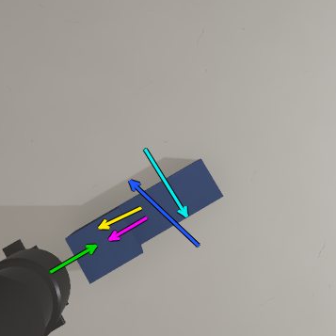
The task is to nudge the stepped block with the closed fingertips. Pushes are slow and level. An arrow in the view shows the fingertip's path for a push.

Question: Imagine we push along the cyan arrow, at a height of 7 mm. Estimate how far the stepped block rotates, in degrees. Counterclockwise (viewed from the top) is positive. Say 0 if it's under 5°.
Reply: -35
